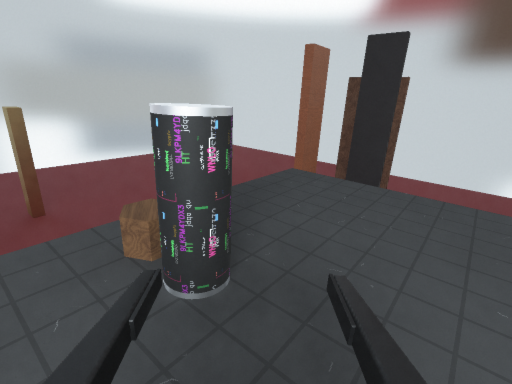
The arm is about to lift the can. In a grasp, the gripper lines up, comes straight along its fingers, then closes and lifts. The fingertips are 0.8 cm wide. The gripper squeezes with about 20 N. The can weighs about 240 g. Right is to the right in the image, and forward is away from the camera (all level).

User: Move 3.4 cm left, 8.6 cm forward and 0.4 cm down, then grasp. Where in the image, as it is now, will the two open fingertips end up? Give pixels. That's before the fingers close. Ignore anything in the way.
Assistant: [154, 205] and [252, 209]

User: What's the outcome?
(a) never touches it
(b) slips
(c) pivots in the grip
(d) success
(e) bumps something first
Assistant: d

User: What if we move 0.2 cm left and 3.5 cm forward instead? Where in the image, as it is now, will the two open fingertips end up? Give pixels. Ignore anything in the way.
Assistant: [178, 236] and [307, 241]

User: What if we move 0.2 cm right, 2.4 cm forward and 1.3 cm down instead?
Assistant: [182, 269] and [317, 273]

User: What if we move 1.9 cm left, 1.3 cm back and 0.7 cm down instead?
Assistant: [103, 311] and [284, 315]

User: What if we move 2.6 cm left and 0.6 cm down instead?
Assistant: [102, 285] and [266, 290]
